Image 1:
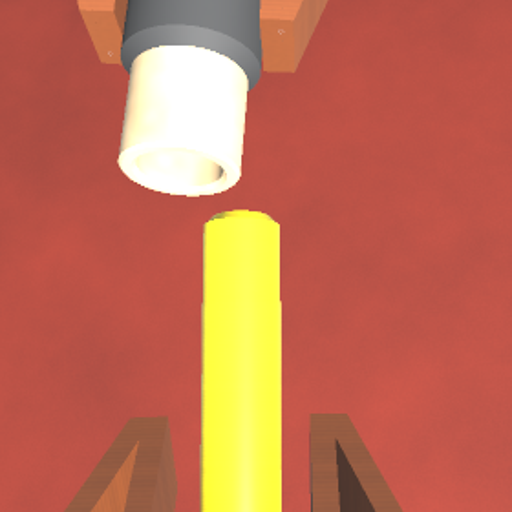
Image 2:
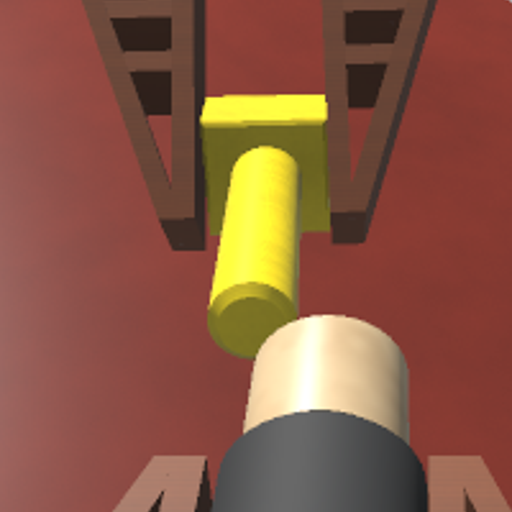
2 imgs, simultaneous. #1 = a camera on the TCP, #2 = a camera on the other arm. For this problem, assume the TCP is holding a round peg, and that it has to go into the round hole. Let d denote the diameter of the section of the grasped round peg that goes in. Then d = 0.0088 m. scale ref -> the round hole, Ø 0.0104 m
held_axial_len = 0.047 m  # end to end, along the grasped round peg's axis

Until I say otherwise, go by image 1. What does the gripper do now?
Tilt the round peg's back end 4.7 degrees left and 7.0 degrees to the near side, pivoting on its tip. Move the round peg 7.8 mm left and 2.1 mm to the far side. Then guide it straight in.
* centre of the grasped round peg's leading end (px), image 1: (241, 218)
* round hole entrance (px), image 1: (179, 172)
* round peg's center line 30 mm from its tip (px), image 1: (240, 482)
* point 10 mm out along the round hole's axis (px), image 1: (170, 250)
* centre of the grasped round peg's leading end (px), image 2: (251, 326)
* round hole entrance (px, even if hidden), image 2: (331, 373)
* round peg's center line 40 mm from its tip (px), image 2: (268, 168)
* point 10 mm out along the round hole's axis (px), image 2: (336, 309)
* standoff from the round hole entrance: 5.9 mm
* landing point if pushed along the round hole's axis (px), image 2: (245, 365)
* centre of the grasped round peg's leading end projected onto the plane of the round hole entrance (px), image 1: (245, 172)

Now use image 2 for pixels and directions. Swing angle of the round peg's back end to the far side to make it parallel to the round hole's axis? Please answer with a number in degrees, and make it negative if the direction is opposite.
-8.1

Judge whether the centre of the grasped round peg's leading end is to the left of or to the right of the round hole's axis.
left
